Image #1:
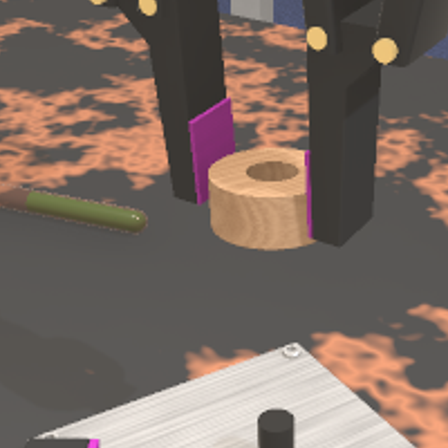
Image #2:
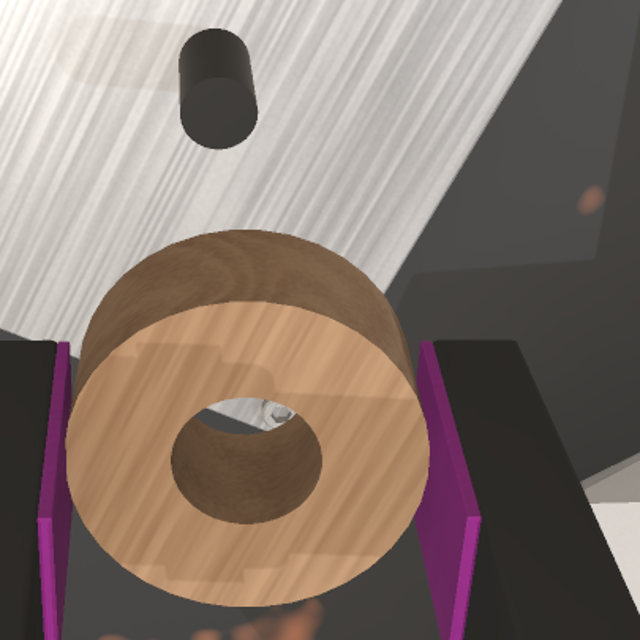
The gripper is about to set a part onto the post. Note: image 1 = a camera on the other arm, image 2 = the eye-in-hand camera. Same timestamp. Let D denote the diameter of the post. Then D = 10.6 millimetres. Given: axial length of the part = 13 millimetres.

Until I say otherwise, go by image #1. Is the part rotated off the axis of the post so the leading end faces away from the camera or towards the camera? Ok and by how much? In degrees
Towards, 3 degrees

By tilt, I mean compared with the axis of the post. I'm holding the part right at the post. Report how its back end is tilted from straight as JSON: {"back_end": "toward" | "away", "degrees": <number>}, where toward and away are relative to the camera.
{"back_end": "away", "degrees": 3}

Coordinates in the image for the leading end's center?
(273, 222)

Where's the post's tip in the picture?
(276, 420)

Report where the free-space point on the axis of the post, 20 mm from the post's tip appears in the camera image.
(275, 362)

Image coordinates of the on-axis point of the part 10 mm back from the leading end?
(272, 184)

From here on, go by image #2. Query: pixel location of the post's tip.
(219, 113)

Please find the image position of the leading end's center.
(243, 376)

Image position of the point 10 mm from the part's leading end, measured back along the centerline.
(245, 438)

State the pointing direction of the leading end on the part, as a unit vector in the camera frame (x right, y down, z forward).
[0.02, -0.39, 0.92]

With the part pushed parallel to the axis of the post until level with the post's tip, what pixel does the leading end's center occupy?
(219, 115)

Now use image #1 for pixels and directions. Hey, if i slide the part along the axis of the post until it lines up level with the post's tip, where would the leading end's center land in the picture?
(276, 420)

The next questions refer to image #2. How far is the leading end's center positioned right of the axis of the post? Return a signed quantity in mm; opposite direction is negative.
0
